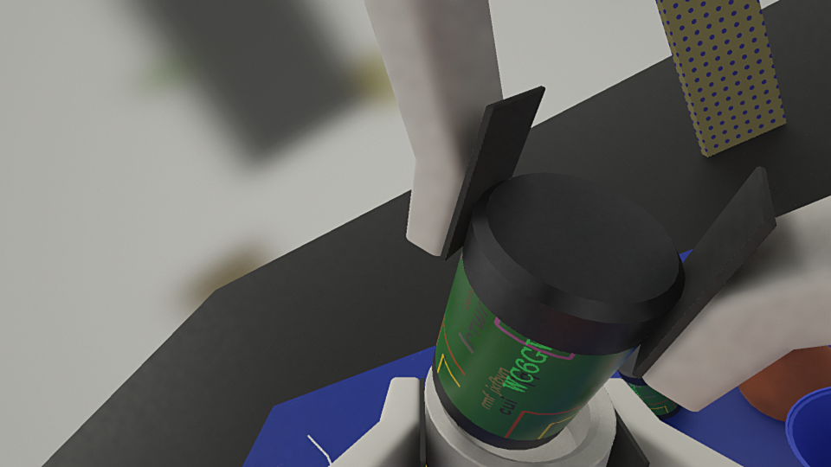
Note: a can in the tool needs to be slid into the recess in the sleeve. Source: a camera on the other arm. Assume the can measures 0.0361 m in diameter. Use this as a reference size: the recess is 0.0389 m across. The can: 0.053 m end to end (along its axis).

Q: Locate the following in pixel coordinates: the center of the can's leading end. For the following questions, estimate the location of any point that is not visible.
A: (499, 378)

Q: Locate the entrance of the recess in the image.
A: (516, 391)

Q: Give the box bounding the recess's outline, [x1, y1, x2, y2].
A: [446, 344, 591, 455]

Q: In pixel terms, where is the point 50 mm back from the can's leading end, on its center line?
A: (572, 240)

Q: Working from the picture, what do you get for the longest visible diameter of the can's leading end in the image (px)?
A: 133 px

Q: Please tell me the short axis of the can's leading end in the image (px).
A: 107 px

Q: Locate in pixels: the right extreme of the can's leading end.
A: (561, 398)

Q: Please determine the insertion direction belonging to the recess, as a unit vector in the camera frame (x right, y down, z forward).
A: [0.00, 0.91, 0.42]

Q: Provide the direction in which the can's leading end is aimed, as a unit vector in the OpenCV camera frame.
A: [-0.11, 0.73, 0.68]

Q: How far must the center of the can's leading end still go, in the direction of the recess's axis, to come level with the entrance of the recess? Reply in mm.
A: 8.7 mm

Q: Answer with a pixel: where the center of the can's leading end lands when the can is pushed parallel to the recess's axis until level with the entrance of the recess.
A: (497, 402)

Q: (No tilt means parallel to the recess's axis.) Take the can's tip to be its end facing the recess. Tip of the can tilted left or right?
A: Left

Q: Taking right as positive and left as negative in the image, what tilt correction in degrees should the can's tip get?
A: 12°

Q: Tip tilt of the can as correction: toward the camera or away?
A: As correction, the tip should be tilted 15° toward the camera.

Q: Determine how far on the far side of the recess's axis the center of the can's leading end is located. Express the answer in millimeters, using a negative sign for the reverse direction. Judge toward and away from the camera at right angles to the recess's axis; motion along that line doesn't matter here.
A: -5.4

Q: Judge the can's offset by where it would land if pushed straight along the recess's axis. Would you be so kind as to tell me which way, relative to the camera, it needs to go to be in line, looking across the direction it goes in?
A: Away from the camera

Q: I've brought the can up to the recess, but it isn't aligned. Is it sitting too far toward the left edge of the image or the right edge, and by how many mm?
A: The left edge, 4.6 mm

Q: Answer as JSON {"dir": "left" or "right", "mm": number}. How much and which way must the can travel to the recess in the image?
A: {"dir": "right", "mm": 4.6}

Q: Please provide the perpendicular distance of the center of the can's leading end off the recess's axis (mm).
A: 7.1 mm
